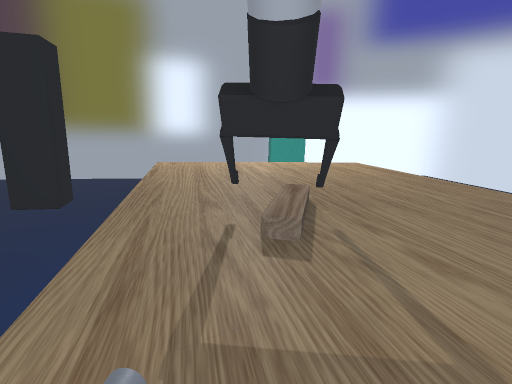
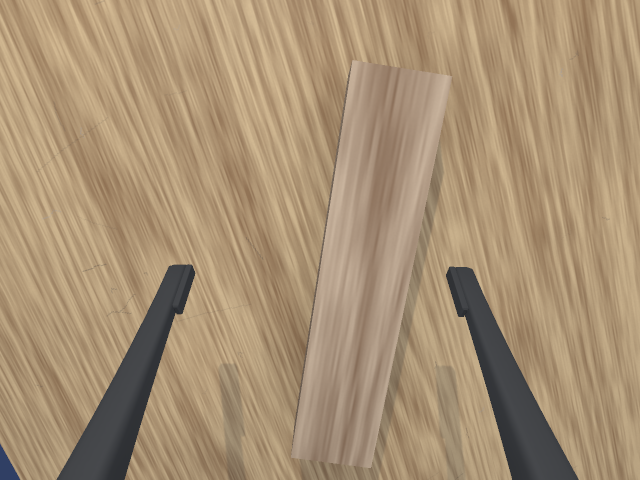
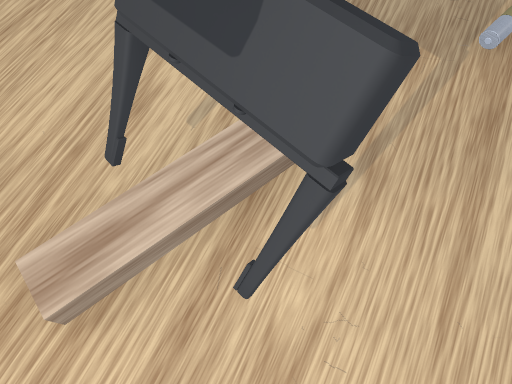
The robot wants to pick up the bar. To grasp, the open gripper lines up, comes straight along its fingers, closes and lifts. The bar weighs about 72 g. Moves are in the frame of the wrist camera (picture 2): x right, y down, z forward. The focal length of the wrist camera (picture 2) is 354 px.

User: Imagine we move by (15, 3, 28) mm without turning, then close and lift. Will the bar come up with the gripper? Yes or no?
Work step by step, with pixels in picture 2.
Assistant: Open fingertips: (250, 269) and (457, 271)
Their height above the table: 5 mm
Way in: clear.
The fingers overlap it by 21 mm from their tips.
Width at the pads: 37 mm
Once gripped, the pads press on it about 10° from head-on.
Weight: about 72 g
Center of mass: (359, 279)
The pads can hold that.
Answer: Yes

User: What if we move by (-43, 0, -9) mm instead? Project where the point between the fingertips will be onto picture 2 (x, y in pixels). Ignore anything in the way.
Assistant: (191, 271)

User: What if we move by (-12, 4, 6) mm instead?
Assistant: (288, 279)

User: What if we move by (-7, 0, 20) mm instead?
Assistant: (303, 265)

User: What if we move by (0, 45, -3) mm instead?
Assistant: (321, 398)

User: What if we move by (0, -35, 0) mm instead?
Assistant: (320, 170)

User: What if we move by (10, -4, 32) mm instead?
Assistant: (341, 254)

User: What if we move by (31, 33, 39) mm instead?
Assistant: (386, 333)
